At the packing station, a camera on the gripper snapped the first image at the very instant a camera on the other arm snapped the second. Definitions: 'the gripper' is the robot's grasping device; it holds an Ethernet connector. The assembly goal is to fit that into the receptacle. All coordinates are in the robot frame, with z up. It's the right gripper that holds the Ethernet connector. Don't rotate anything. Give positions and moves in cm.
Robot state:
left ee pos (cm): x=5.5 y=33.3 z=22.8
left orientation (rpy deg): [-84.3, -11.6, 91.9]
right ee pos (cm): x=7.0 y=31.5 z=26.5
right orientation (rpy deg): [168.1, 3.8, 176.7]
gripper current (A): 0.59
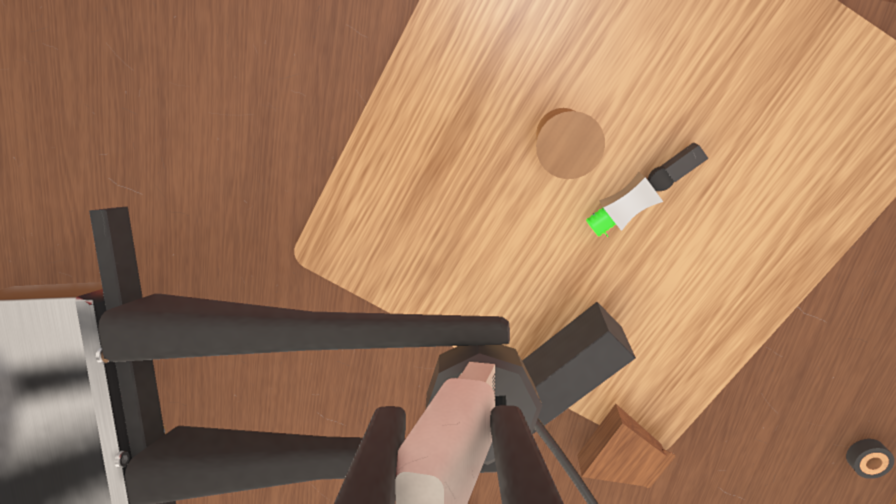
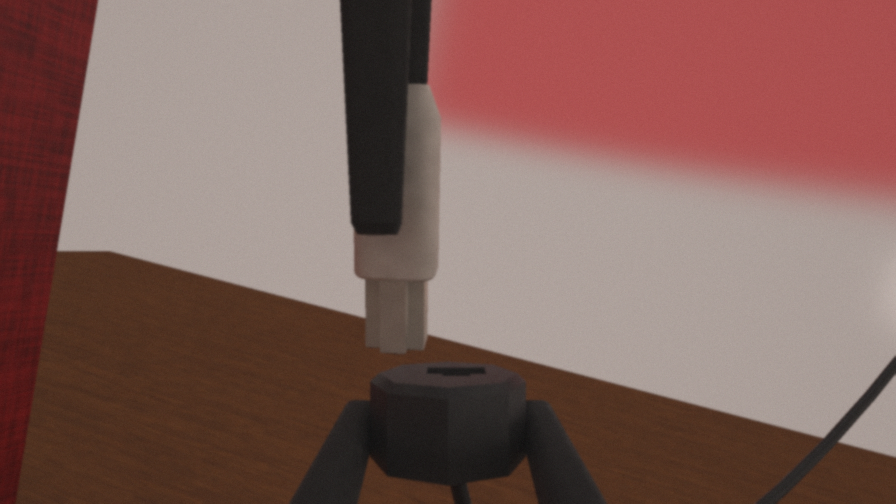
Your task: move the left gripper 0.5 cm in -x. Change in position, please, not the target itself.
x=-0.5 y=0.0 z=0.0

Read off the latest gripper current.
0.59 A
